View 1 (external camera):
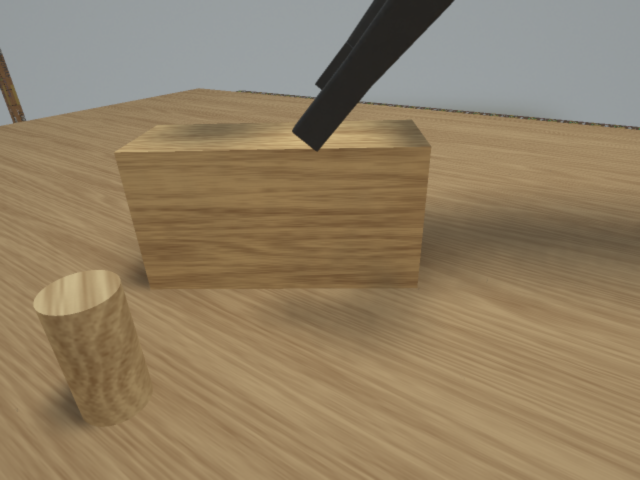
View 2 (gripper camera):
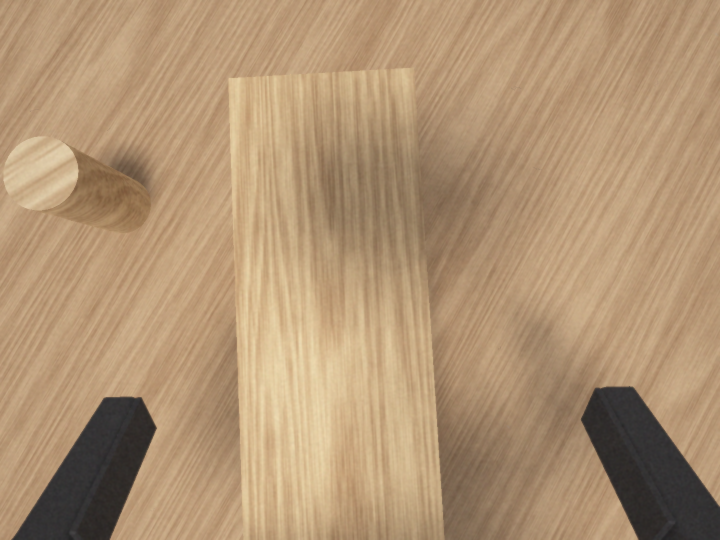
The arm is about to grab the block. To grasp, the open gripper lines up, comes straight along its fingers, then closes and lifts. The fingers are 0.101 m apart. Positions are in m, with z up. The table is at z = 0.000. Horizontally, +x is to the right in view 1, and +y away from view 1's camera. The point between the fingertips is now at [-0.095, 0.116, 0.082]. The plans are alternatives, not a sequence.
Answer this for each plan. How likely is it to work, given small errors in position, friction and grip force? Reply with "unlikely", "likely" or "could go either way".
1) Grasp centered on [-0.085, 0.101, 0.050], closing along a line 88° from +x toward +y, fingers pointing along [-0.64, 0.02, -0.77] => likely
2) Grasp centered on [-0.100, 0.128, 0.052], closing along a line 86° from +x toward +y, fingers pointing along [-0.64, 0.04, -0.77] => likely
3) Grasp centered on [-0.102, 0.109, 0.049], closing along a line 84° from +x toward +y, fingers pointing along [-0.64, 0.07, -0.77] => likely
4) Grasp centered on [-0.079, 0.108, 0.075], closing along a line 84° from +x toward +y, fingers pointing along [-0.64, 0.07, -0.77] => could go either way
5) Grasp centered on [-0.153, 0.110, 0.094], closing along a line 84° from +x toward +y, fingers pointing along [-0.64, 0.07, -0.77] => unlikely
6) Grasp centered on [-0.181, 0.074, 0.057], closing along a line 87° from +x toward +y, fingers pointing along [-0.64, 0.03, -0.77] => unlikely
